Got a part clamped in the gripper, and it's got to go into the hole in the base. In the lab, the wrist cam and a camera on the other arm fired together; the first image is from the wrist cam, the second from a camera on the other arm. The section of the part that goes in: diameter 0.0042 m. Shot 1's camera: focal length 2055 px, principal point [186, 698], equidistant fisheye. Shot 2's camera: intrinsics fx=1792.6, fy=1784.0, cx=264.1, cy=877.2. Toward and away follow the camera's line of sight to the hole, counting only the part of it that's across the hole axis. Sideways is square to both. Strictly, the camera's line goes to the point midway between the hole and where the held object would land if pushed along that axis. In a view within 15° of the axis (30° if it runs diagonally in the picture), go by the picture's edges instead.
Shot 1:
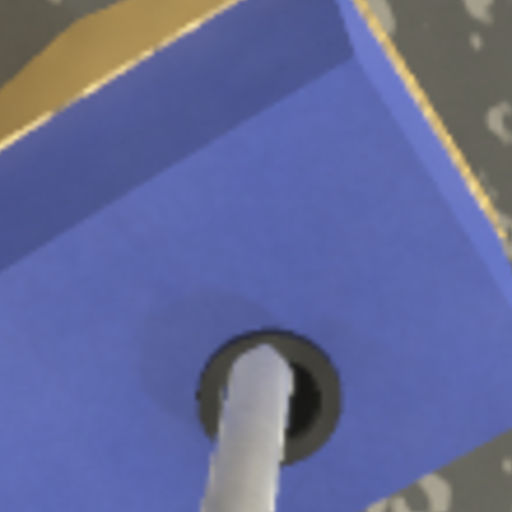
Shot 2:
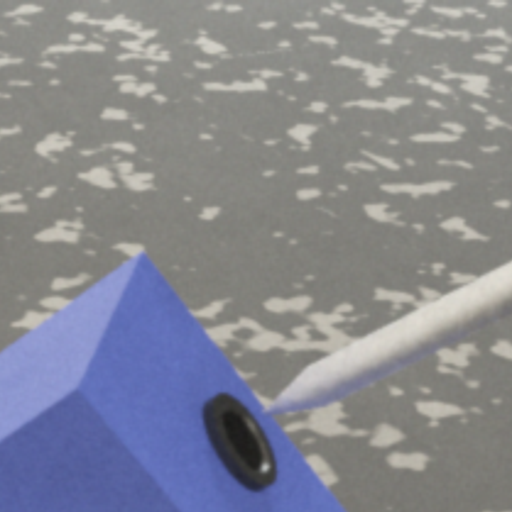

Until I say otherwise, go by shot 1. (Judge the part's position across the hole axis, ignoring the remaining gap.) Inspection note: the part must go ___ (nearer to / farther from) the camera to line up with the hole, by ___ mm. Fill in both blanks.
Farther from, 7.1 mm
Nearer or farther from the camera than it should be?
nearer
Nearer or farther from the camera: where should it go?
farther
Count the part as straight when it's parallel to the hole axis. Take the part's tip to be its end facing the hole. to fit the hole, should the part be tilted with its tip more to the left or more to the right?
left
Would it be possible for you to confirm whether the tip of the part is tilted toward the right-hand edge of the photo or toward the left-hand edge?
It is tilted toward the right-hand edge.
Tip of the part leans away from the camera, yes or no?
Yes
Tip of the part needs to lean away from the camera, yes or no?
No
